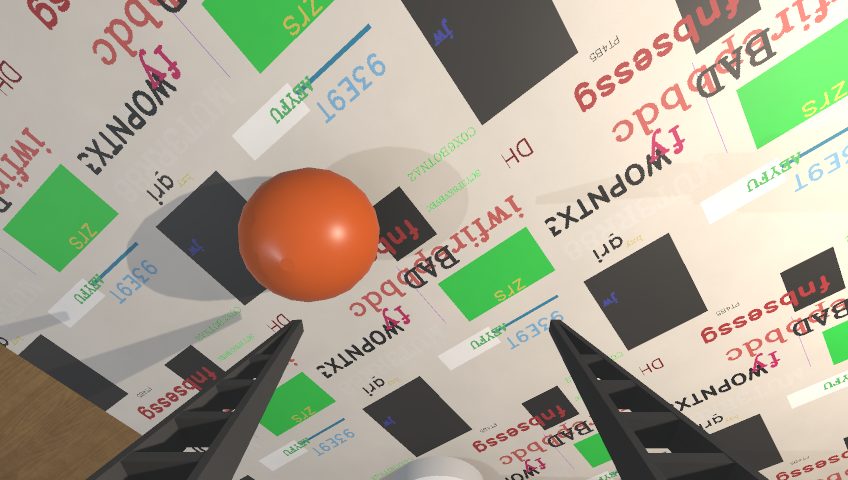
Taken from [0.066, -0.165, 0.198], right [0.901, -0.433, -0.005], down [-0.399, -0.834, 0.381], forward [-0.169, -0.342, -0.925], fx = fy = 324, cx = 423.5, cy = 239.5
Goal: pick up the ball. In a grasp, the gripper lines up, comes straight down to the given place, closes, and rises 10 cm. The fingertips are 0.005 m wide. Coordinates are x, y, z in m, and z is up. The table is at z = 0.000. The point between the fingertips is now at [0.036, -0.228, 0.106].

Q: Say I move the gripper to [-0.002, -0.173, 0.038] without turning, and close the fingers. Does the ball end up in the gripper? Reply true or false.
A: false

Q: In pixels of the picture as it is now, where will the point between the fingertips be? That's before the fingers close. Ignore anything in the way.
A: [309, 186]

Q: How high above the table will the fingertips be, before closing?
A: 0.038 m
